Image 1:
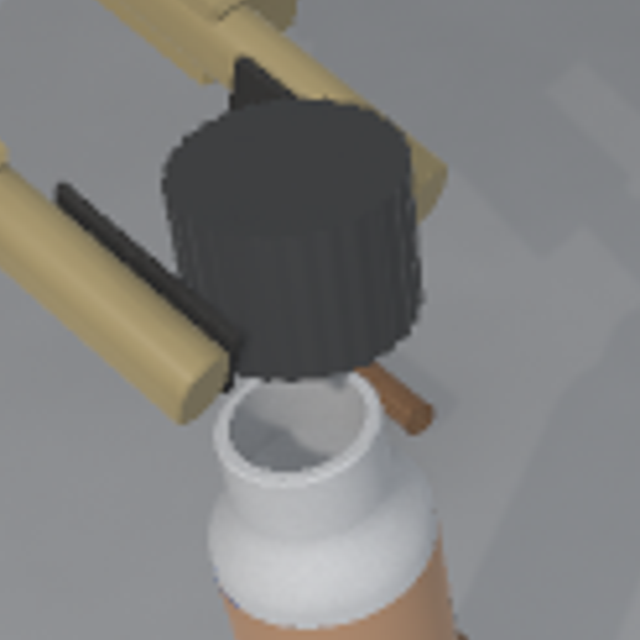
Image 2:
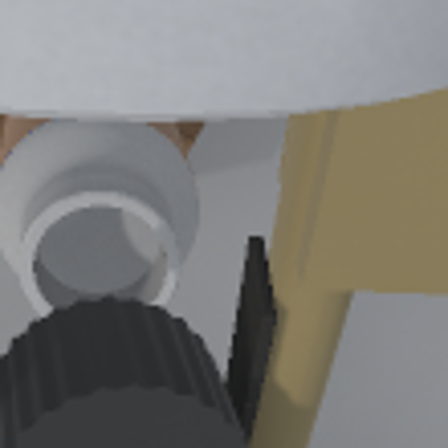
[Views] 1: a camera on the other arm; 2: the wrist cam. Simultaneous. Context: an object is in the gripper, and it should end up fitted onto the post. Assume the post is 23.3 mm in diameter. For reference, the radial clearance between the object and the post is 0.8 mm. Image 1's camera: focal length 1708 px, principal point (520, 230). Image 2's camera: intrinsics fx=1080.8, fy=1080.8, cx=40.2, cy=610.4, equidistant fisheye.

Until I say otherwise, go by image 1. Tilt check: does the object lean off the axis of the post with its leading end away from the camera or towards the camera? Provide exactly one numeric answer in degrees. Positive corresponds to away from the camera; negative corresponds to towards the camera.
-3
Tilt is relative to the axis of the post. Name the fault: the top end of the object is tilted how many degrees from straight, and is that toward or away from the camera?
3 degrees away from the camera
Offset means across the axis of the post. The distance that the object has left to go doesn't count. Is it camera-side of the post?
Yes.
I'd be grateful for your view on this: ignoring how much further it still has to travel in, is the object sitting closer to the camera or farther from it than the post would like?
closer
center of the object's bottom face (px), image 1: (306, 304)
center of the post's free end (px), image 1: (297, 419)
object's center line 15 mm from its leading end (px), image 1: (292, 206)
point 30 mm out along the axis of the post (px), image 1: (257, 253)
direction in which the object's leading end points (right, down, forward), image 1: [0.03, 0.80, 0.59]
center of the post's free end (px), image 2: (100, 267)
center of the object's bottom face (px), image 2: (104, 401)
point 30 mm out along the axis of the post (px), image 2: (107, 370)
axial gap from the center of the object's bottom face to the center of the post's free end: 25.0 mm
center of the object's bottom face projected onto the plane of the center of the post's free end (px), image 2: (99, 313)
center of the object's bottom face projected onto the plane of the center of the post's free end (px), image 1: (336, 442)
